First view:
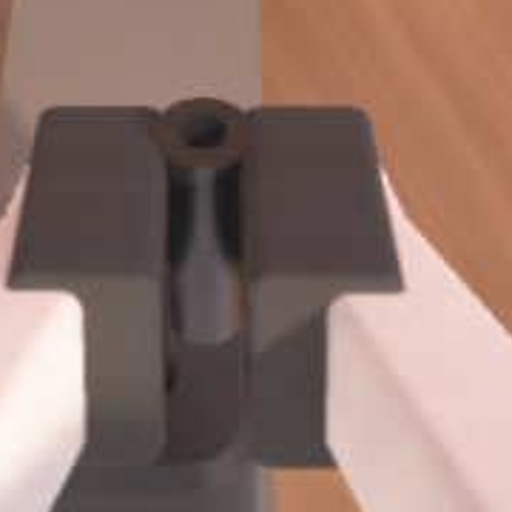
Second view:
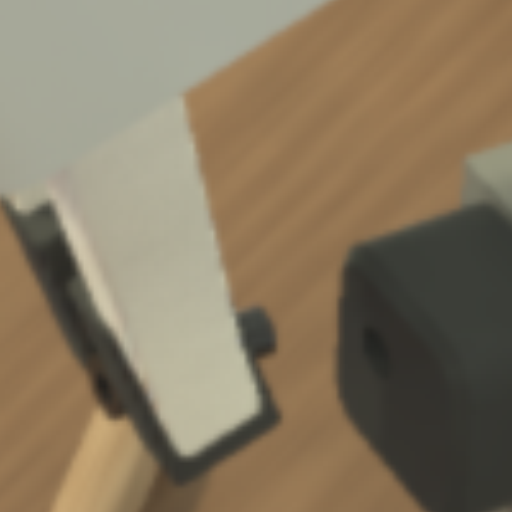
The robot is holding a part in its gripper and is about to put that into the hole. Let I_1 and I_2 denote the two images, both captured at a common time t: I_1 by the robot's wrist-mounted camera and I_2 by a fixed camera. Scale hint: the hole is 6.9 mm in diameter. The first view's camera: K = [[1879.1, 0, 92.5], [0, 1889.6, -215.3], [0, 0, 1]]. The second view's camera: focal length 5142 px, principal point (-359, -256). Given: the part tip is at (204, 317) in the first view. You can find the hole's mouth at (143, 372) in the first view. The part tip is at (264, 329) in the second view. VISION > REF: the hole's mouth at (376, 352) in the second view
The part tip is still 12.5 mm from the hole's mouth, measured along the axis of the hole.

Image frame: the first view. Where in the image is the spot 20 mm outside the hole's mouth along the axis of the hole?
(137, 223)

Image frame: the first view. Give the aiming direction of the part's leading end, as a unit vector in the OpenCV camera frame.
[0.04, 0.84, 0.54]

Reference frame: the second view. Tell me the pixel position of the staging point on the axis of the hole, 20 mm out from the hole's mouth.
(233, 403)

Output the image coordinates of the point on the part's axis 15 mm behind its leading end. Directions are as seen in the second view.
(156, 368)

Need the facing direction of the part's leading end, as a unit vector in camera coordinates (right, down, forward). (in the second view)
[0.91, -0.28, 0.30]

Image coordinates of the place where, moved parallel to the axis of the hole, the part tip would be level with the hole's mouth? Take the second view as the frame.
(353, 298)

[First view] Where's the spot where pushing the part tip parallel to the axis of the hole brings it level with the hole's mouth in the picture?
(205, 408)

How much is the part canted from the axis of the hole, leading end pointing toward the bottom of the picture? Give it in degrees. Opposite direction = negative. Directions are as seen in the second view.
0

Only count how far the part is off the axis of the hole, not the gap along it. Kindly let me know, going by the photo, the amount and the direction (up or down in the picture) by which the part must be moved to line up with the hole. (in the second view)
Down, 7 mm

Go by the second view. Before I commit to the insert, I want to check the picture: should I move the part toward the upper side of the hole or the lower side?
Move it toward the lower side in the picture.

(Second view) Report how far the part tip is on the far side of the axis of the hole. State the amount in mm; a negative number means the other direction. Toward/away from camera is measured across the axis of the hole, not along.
1
